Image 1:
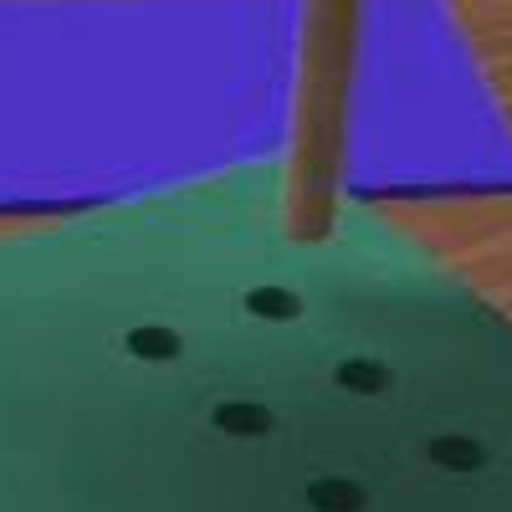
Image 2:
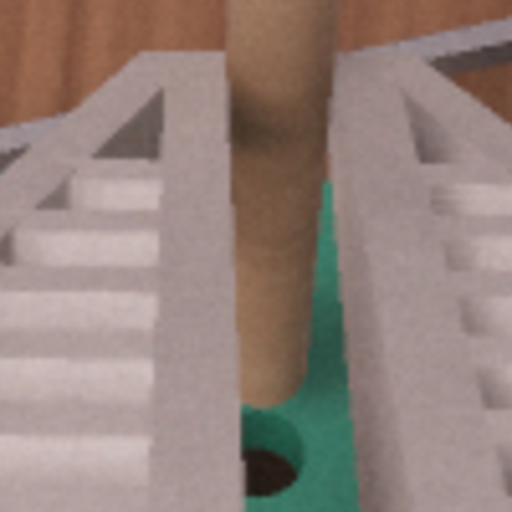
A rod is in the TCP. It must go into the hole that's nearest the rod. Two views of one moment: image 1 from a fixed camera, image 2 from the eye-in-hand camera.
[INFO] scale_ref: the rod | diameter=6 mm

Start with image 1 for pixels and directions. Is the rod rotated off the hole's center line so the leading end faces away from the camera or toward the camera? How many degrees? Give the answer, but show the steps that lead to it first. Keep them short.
If it were straight, the rod would be seen about 58° from end-on
It's seen about 58° from end-on
Its upper end leans 58 - 58 = 0°
Answer: 0 degrees

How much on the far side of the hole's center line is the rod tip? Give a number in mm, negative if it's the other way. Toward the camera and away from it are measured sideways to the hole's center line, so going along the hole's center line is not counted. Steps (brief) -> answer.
Image 1: leading end at (303, 231), hole at (275, 303)
Image 2: leading end at (261, 368), hole at (258, 454)
Let g be the gap along the axis, d the offset away from image 1's camera, and s the offset to the right in image 1
s ≈ 2.2 mm
In image 1 it looks 7.9 mm out along the axis: 0.84 g + 0.55 d = 7.9
In image 2 it looks -0.2 mm across the axis (right is positive): -0.79 d + 0.62 s = -0.2
Solving: g = 8.1 mm, d = 2.0 mm
Answer: 2.0

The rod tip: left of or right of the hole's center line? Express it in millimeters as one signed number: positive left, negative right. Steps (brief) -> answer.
Leading end at (303, 231), hole at (275, 303)
Gap along the axis ≈ 8.2 mm
Pushed straight in, it lands at (296, 295)
Its miss has a component of 20.1 px right
Scale that way ≈ 9.32 px/mm
Offset = 20.1 / 9.32 = 2.2 mm
Answer: -2.2
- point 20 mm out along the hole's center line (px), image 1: (293, 144)
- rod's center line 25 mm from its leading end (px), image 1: (327, 28)
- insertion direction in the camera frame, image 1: [-0.10, 0.86, 0.49]
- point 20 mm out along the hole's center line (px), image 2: (265, 338)
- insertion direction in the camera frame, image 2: [0.03, 0.44, 0.90]
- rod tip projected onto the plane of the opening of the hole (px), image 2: (258, 414)

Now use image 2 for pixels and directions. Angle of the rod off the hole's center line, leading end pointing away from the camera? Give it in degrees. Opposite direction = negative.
0
